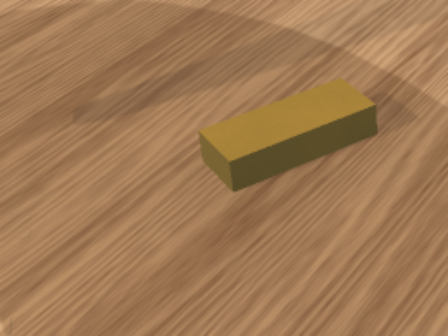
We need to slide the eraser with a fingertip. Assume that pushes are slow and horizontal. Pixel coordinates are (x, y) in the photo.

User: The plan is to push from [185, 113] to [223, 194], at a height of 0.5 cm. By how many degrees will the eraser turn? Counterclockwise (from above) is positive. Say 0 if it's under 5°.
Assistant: 39
